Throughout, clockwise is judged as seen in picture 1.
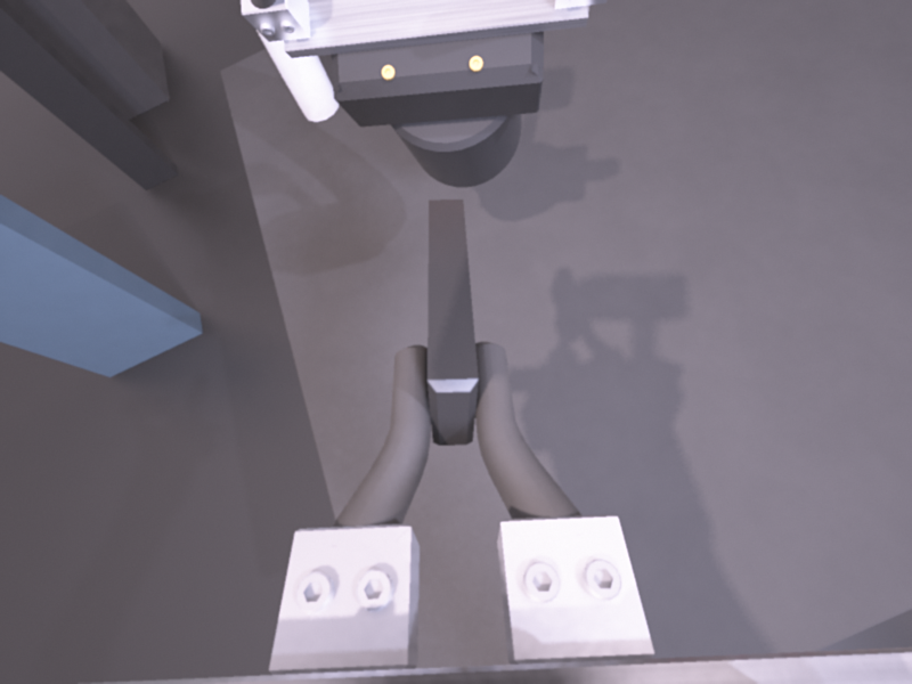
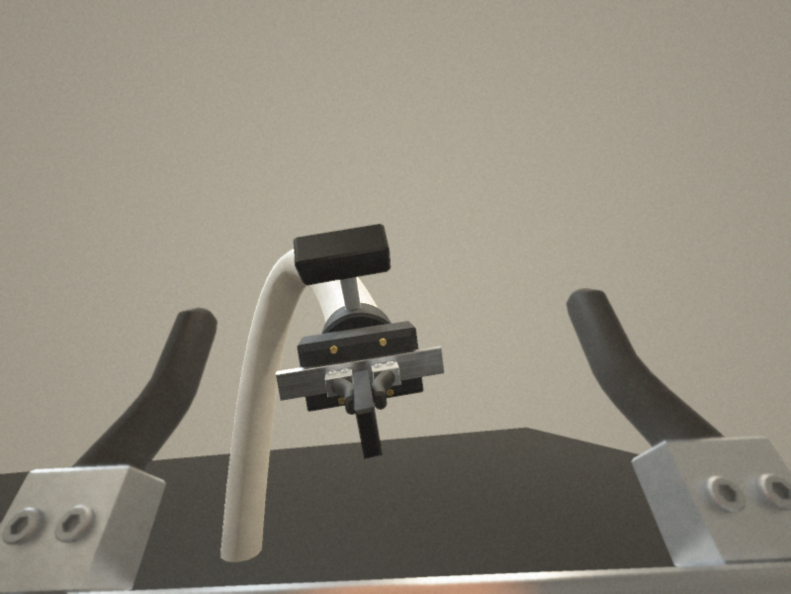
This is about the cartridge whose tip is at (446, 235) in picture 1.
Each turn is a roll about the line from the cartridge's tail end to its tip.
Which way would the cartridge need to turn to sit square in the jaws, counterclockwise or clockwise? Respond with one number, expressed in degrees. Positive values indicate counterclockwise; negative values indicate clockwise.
2.3
